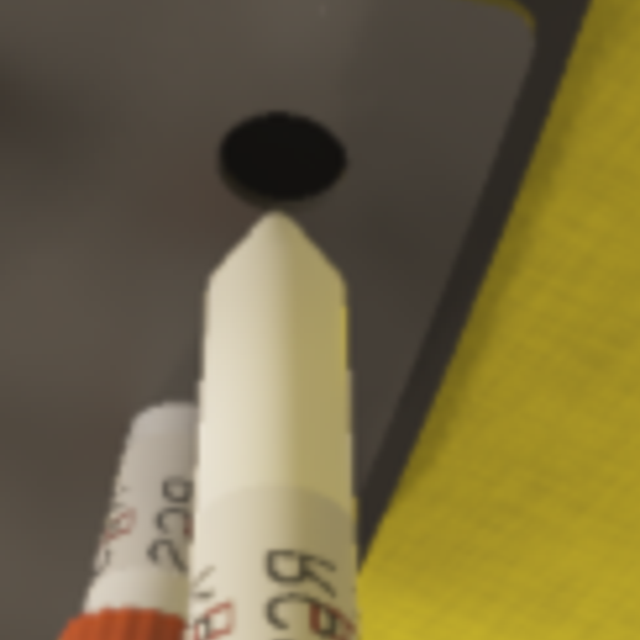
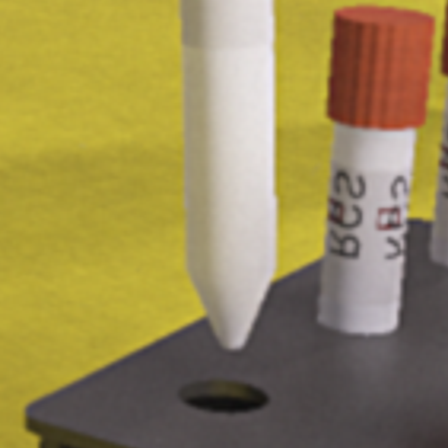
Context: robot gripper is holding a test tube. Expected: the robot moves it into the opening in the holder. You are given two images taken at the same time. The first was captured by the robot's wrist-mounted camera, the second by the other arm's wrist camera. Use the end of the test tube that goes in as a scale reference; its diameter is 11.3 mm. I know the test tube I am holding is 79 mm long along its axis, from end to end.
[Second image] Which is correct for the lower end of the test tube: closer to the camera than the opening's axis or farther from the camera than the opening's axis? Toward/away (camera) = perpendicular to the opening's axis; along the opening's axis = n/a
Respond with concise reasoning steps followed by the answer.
The second image: leading end at [231, 344], opening at [223, 396]
The first image: leading end at [277, 226], opening at [282, 163]
Let g be the gap along the axis, d the offset away from the second image's camera, and s the offset to the right in the second image
s ≈ 0.6 mm
In the second image it looks 6.7 mm out along the axis: 0.93 g + 0.36 d = 6.7
In the first image it looks 5.8 mm out along the axis: 0.58 g + 0.76 d + 0.3 s = 5.8
Solving: g = 6.2 mm, d = 2.7 mm
Answer: Farther
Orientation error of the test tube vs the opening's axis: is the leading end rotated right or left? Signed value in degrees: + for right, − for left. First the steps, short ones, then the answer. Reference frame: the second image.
Leading end at [231, 344]
30 mm back along its center line: [228, 115]
If it were straight, that would be at [247, 117]
The difference has a component of 19.8 px left
At about 8.0 px/mm, that's 19.8 / 8.0 = 2.5 mm
Its tail end leans asin(2.5 / 30) = 5° that way, so its leading end points right
Answer: 5
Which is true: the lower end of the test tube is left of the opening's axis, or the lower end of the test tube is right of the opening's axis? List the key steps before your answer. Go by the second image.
Leading end at [231, 344], opening at [223, 396]
Gap along the axis ≈ 6.1 mm
Pushed straight in, it lands at [228, 388]
Its miss has a component of 4.8 px right
Scale that way ≈ 7.72 px/mm
Offset = 4.8 / 7.72 = 0.6 mm
Answer: Right
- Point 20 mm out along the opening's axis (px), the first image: [259, 296]
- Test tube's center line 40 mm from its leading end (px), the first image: [274, 542]
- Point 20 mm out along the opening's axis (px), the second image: [233, 247]
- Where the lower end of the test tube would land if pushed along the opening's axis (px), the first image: [283, 188]
